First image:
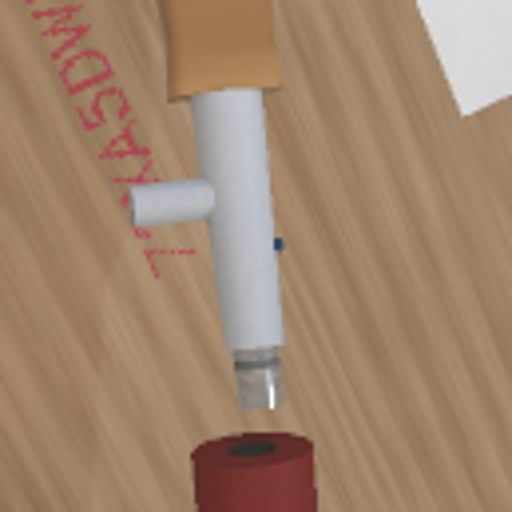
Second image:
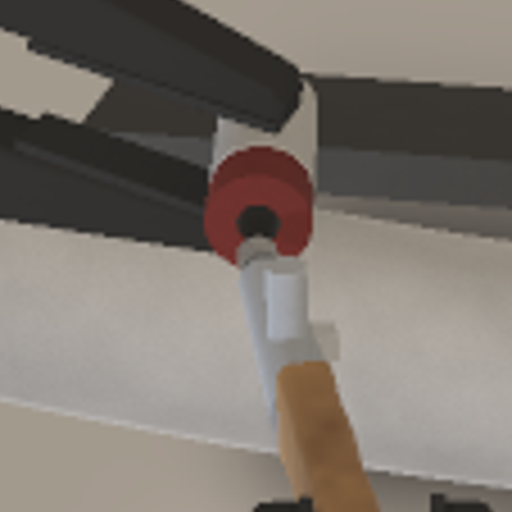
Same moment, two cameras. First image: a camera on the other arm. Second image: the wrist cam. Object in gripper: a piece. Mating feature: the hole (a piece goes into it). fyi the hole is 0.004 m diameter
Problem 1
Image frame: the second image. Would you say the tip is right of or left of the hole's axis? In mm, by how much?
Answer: 0 mm
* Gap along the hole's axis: 3 mm
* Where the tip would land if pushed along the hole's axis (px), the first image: [265, 447]
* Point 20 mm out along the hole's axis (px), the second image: [247, 343]
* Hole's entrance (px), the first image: [252, 449]

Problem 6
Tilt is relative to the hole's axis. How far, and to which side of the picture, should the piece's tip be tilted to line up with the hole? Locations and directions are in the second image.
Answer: 11° to the right

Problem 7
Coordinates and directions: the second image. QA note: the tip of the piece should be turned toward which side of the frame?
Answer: Right
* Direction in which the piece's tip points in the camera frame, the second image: [-0.21, -0.45, 0.87]
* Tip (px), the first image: [262, 407]
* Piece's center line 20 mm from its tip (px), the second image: [294, 375]
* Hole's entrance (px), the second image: [258, 224]
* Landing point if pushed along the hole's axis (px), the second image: [258, 234]
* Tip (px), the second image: [256, 253]
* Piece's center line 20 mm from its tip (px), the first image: [233, 159]

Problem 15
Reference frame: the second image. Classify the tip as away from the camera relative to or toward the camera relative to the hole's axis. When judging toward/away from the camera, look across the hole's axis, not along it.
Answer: Away

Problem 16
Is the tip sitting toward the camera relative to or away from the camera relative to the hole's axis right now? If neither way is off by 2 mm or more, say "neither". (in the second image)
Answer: neither
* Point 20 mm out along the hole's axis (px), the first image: [231, 204]
